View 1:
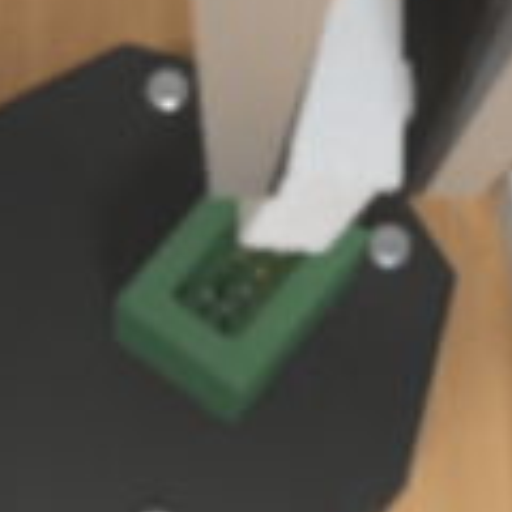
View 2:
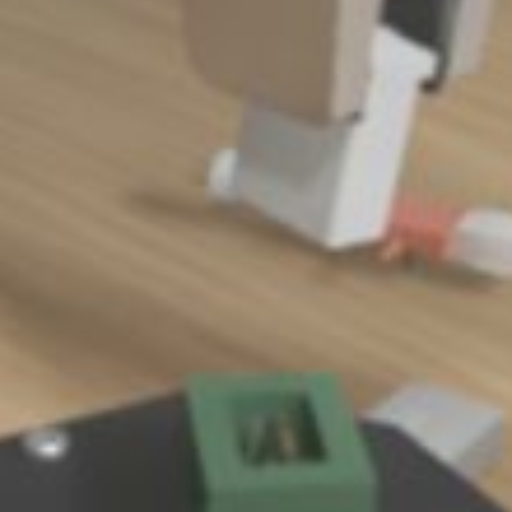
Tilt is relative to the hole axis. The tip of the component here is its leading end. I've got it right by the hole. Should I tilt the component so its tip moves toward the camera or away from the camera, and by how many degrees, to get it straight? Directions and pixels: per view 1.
Tip toward the camera, 3°
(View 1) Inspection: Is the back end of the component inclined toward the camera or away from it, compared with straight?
The back end is inclined 3° toward the camera.
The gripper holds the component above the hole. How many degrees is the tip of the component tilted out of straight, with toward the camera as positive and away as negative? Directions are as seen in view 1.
-3°
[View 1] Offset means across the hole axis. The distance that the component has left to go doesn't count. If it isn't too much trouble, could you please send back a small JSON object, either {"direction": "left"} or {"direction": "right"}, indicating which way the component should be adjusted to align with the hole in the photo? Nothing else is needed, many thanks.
{"direction": "left"}
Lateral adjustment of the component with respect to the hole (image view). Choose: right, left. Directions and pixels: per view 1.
Left
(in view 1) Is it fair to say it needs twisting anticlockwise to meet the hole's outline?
No
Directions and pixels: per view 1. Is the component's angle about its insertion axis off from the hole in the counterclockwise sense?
Yes.
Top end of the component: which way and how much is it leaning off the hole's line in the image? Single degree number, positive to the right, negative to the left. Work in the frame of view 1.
8°
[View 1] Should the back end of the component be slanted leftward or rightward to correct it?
It should be slanted leftward.
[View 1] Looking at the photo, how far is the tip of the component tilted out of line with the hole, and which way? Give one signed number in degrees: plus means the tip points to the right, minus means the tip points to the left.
-8°
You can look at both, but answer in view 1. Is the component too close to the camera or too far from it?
Too close
